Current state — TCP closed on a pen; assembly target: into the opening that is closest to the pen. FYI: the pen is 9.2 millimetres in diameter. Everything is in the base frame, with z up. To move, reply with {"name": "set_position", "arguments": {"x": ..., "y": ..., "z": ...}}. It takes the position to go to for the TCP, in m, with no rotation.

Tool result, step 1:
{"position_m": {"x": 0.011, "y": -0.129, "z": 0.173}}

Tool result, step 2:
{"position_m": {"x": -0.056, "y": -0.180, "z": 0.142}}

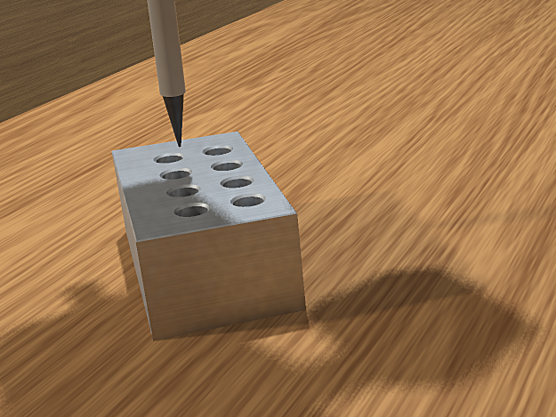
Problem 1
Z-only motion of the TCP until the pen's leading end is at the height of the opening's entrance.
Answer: {"name": "set_position", "arguments": {"x": -0.056, "y": -0.180, "z": 0.133}}
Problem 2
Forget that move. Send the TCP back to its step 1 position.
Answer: {"name": "set_position", "arguments": {"x": 0.011, "y": -0.129, "z": 0.173}}
